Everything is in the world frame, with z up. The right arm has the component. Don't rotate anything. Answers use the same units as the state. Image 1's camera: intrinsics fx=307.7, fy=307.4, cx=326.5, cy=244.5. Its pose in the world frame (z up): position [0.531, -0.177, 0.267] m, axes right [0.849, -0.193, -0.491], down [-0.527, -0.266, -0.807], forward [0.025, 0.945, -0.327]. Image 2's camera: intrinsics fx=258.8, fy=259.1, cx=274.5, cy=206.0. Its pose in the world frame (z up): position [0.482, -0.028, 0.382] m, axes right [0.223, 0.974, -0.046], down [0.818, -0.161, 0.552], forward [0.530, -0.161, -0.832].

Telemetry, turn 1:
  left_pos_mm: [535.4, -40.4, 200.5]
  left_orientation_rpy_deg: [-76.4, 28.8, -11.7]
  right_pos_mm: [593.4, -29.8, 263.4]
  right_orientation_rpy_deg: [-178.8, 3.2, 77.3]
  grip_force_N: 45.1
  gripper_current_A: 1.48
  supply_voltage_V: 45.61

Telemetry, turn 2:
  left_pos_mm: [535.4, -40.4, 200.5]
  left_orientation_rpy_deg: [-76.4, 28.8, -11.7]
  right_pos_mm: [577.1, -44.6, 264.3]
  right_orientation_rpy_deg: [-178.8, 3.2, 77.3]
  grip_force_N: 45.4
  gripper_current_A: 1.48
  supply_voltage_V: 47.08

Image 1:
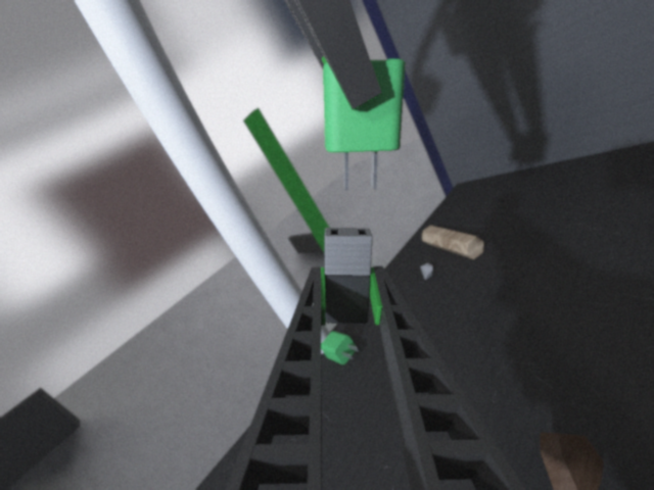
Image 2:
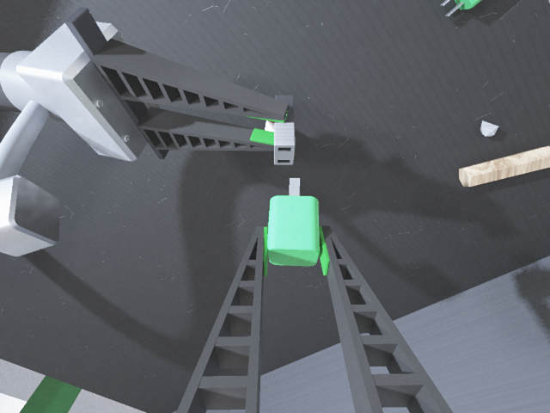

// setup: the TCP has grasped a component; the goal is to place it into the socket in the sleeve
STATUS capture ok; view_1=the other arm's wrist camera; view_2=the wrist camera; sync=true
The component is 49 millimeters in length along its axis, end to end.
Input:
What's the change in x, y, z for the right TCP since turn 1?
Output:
[-16.3, -14.8, 0.9]
